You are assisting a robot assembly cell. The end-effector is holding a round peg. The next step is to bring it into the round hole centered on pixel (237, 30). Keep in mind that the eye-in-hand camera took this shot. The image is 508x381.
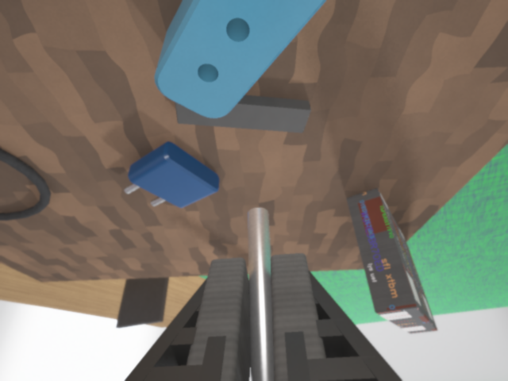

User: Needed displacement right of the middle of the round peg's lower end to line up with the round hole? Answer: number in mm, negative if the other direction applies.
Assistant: -4

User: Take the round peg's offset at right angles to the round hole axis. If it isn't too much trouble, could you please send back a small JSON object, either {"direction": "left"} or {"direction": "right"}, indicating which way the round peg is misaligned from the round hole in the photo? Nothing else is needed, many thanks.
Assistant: {"direction": "right"}
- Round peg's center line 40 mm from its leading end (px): (264, 372)

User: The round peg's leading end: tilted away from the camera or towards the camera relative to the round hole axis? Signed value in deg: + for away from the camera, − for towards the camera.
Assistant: 0
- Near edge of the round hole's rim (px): (237, 17)
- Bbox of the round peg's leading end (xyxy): [249, 207, 266, 215]
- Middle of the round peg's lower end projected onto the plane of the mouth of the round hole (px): (254, 119)

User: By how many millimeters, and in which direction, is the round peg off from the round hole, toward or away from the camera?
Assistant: 33 mm away from the camera

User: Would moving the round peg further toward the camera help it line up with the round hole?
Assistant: Yes
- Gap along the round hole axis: 39 mm
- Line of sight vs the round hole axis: 27°

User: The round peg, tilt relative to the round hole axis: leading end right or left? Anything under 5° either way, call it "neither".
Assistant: neither
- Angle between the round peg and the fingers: 28°
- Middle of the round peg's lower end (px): (257, 211)
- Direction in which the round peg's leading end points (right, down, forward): [-0.04, -0.82, 0.57]
